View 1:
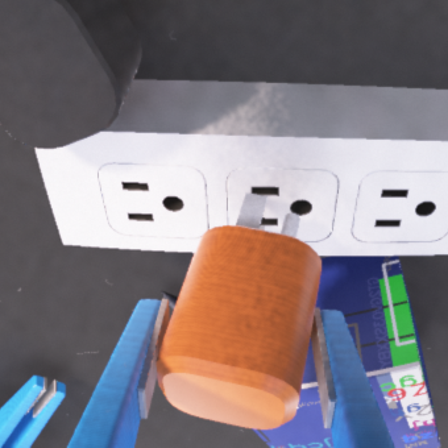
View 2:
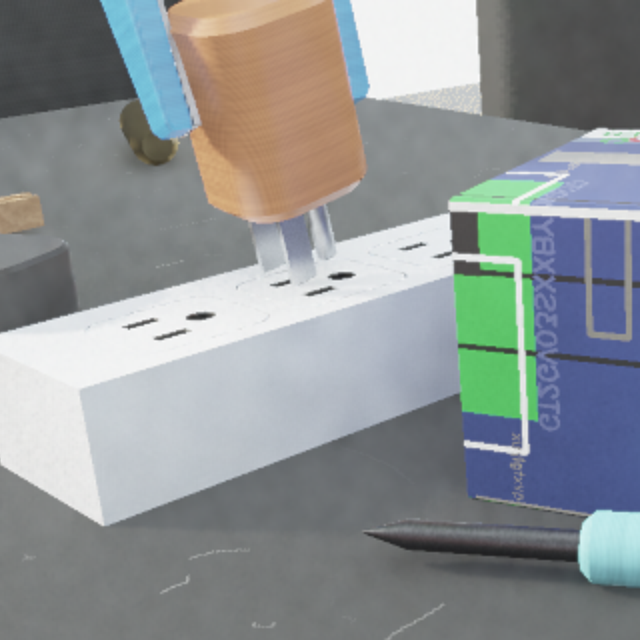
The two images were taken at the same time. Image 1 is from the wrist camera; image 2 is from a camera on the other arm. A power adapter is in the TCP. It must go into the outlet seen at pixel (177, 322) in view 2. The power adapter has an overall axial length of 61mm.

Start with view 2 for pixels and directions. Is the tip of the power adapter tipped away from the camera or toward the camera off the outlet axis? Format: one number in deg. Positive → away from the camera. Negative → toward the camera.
8.3
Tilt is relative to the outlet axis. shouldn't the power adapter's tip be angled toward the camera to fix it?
yes
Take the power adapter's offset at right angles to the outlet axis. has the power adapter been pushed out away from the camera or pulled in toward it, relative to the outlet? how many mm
pushed out away from the camera, 20.0 mm
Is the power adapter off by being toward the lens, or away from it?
Away from the lens, 20.0 mm.
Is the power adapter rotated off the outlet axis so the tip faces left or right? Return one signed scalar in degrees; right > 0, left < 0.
7.2
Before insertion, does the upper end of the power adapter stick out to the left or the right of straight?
left
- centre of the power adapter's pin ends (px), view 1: x=272, y=213
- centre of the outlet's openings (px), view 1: x=154, y=203
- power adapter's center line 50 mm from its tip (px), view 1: x=233, y=363
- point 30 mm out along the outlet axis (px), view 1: x=136, y=279
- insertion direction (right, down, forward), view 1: [-0.03, -0.58, 0.81]
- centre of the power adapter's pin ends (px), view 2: x=307, y=266
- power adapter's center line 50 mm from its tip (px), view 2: x=255, y=49
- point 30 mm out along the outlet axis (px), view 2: x=155, y=183
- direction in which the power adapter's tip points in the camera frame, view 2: [0.16, 0.82, 0.55]
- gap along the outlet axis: 0.0041 m
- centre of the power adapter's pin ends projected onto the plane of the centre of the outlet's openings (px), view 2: x=309, y=283
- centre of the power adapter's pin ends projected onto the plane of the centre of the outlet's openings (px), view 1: x=272, y=204
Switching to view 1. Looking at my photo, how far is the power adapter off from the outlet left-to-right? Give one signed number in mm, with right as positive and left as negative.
+35.6 mm
